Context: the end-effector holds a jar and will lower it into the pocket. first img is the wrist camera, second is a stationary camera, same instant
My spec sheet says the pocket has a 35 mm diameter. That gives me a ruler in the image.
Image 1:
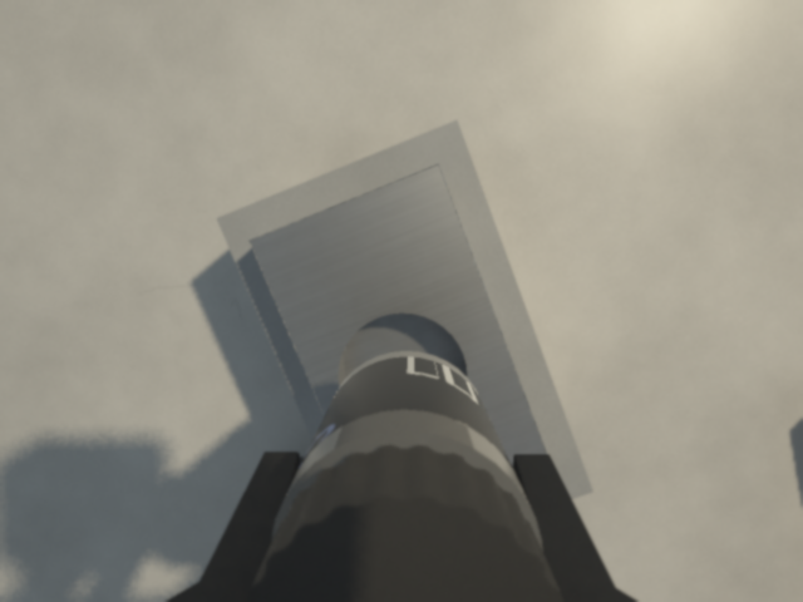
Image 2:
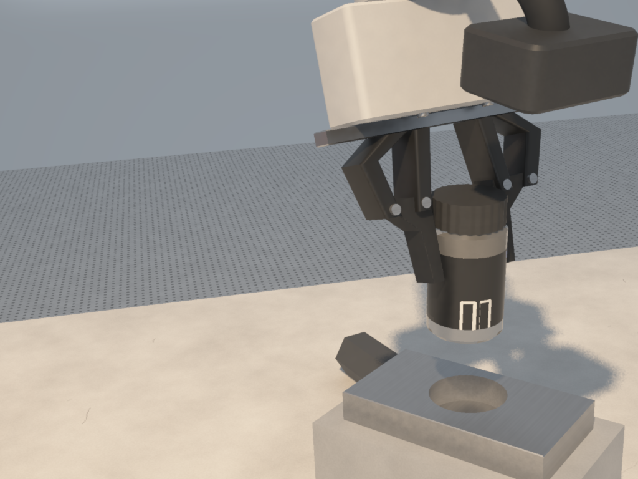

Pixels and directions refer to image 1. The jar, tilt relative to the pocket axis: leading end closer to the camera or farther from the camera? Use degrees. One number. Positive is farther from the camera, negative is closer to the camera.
2

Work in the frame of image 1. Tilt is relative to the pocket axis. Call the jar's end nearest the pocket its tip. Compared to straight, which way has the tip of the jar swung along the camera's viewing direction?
Away from the camera

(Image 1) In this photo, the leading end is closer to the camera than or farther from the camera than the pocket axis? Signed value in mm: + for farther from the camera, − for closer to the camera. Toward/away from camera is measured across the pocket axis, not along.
1.3

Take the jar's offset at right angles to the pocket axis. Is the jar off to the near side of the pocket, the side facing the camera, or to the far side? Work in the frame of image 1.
far

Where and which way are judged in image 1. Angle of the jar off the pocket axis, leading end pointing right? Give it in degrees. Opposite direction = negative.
0

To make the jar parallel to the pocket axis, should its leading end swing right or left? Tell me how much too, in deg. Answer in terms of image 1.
0°
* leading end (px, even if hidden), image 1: [406, 426]
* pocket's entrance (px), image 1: [402, 376]
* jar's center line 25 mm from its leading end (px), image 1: [406, 479]
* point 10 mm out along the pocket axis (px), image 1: [402, 388]
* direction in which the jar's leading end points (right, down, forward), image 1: [0.03, -0.10, 0.99]
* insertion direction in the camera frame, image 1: [0.02, -0.14, 0.99]
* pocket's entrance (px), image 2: [467, 393]
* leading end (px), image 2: [464, 328]
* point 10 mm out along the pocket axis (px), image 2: [467, 373]
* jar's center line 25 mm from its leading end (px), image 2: [466, 275]
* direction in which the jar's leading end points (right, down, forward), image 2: [0.03, 0.94, 0.34]
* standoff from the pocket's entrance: 31.5 mm
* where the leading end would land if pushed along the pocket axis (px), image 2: [463, 392]
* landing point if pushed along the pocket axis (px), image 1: [406, 381]
